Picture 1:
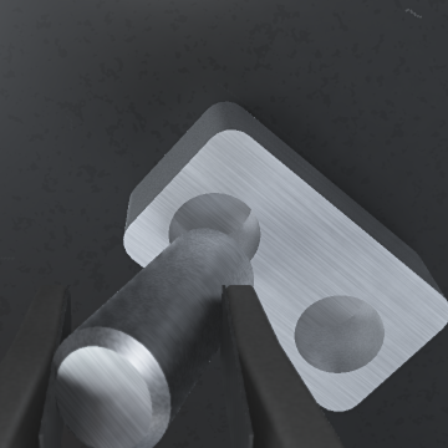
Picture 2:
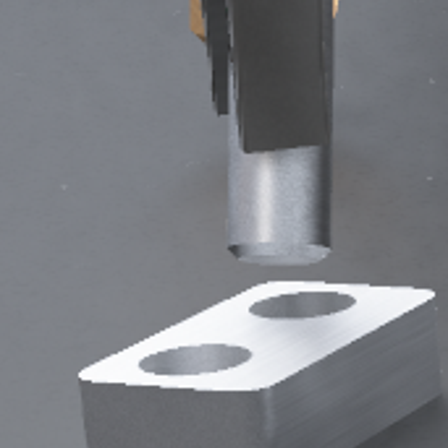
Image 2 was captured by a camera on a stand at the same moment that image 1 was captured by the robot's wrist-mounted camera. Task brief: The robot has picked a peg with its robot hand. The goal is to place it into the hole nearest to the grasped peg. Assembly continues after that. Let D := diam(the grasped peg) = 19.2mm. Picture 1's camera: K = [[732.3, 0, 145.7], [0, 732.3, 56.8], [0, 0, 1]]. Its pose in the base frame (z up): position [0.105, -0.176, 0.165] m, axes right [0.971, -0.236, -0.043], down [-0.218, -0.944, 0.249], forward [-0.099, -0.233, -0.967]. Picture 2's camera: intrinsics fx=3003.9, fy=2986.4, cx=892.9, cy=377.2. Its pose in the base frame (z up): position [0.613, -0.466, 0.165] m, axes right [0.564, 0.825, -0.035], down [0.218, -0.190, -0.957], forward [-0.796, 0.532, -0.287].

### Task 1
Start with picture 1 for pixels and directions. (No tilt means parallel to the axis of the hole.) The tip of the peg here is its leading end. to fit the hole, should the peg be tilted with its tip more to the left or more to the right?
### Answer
left
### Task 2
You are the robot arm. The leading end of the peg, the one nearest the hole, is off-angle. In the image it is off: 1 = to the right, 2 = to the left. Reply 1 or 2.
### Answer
1
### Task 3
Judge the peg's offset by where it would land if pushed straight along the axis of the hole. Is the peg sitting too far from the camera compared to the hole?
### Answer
Yes
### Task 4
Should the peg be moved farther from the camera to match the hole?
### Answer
No
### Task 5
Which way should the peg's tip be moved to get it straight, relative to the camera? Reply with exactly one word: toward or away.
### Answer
toward
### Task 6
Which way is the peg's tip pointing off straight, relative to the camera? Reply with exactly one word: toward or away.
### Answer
away
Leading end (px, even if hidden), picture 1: (211, 270)
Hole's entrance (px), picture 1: (214, 235)
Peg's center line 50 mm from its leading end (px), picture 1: (110, 389)
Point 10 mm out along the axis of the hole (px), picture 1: (216, 258)
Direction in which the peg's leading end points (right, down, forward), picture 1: [0.37, -0.08, 0.92]
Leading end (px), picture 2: (279, 259)
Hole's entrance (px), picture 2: (302, 305)
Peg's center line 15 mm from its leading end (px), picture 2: (280, 181)
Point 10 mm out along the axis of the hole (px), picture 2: (297, 253)
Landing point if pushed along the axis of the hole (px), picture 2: (283, 305)
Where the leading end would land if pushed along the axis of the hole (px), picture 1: (209, 249)
